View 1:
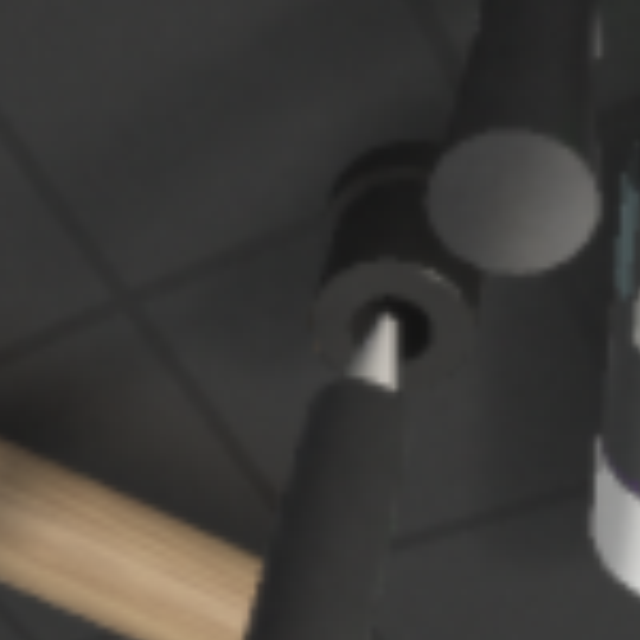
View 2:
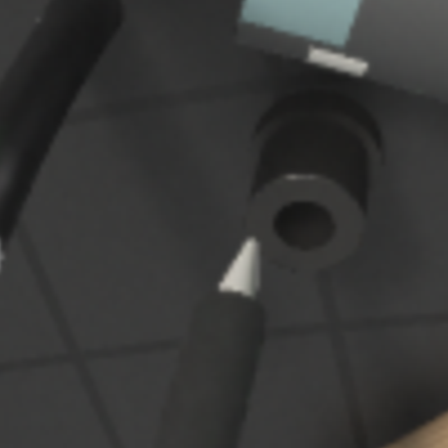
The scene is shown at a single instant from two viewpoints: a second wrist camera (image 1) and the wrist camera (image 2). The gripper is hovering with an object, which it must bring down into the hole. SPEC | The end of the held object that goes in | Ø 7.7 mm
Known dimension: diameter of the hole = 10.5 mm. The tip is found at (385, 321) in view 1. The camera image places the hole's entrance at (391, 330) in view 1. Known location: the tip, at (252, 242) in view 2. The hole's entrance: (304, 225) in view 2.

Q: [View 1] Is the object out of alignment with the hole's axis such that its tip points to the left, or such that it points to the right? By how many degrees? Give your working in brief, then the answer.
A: Tip at (385, 321)
50 mm back along its center line: (311, 617)
If it were straight, that would be at (321, 632)
The difference has a component of 12.4 px to the left
At about 10.61 px/mm, that's 12.4 / 10.61 = 1.2 mm
Its tail end leans asin(1.2 / 50) = 1° that way, so its tip points to the right
=> 1 deg right
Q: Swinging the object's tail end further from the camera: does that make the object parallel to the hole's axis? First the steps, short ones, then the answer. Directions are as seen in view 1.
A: Tip at (385, 321)
50 mm back along its center line: (311, 617)
If it were straight, that would be at (321, 632)
The difference has a component of 13.0 px nearer to the camera
At about 7.21 px/mm, that's 13.0 / 7.21 = 1.8 mm
Its tail end leans asin(1.8 / 50) = 2° that way, so its tip points further from the camera
=> Yes
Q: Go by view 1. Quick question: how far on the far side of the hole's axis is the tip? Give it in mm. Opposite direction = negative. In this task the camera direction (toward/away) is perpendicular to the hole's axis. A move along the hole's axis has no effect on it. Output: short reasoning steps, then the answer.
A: View 1: tip at (385, 321), hole at (391, 330)
View 2: tip at (252, 242), hole at (304, 225)
Let g be the gap along the axis, d the offset away from view 1's camera, and s the offset to the right in view 1
s ≈ -0.9 mm
In view 1 it looks -0.9 mm out along the axis: 0.6 g + 0.8 d = -0.9
In view 2 it looks -7.9 mm across the axis (right is positive): 0.95 d + 0.31 s = -7.9
Solving: g = 9.2 mm, d = -8.0 mm
=> -8.0
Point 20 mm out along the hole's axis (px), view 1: (370, 431)
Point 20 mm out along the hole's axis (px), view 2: (292, 298)
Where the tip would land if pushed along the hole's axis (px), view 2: (259, 211)
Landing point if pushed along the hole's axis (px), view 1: (395, 276)
